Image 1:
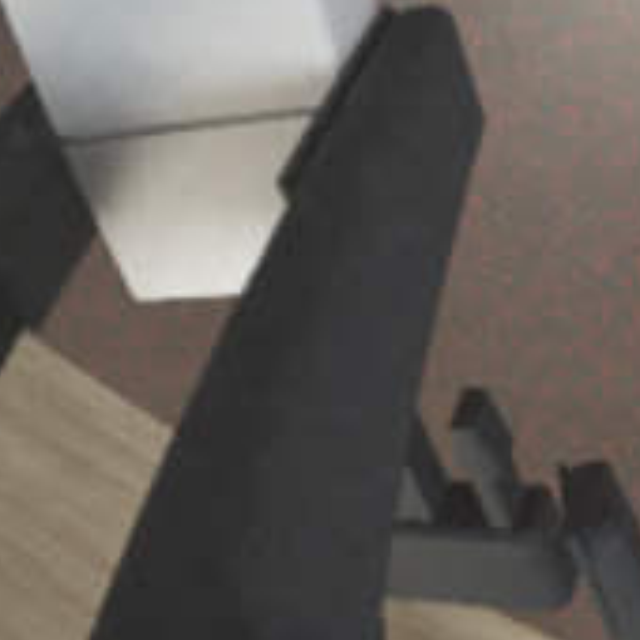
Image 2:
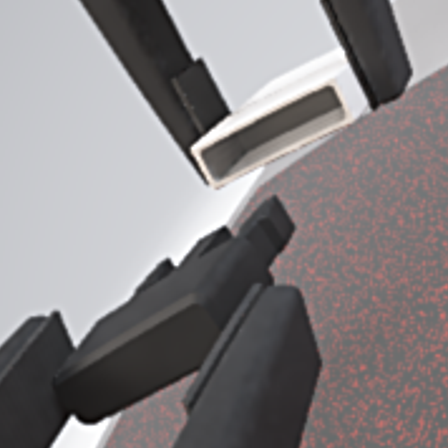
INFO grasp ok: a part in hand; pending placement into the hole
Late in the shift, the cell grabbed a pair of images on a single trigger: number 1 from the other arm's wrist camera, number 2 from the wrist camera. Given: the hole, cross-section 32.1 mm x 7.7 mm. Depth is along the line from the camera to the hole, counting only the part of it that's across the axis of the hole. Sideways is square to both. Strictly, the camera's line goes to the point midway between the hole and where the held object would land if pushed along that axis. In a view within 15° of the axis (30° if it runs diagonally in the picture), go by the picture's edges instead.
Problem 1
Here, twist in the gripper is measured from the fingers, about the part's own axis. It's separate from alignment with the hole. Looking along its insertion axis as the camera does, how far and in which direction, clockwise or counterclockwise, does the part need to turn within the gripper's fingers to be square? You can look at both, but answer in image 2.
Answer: It needs to turn 19° clockwise in the fingers.
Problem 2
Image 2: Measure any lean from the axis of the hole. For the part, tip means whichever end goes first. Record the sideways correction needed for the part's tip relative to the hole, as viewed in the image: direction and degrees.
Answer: Left, 2°
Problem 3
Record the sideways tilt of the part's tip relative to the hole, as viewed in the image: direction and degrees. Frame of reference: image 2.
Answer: Right, 2°
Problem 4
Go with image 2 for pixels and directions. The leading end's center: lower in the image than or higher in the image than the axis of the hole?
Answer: Lower
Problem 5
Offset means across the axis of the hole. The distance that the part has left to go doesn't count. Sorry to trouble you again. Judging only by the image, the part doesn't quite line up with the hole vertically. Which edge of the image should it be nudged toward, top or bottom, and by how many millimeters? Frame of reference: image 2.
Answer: Top, 9.6 mm
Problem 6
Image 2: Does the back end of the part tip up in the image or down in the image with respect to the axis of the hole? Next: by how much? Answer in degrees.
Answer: 1° down
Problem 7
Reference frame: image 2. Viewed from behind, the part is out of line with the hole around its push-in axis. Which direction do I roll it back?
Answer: Clockwise
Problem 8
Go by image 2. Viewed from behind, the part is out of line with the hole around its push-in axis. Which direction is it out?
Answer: Counterclockwise
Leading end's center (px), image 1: (375, 403)
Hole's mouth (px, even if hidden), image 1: (284, 261)
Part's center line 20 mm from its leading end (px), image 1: (427, 513)
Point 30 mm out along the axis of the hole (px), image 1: (383, 470)
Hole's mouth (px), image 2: (270, 134)
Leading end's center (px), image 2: (223, 246)
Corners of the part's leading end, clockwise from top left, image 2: (157, 263), (276, 193), (297, 228), (178, 294)
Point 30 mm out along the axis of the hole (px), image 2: (208, 197)
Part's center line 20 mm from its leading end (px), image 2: (174, 311)
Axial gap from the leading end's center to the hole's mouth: 28.1 mm
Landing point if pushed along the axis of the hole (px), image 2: (276, 181)
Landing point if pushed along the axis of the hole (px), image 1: (289, 210)
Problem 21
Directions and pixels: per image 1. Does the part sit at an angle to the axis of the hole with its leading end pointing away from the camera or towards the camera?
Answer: Towards
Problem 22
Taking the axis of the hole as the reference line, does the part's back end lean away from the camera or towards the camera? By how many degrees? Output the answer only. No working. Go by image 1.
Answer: 2° away
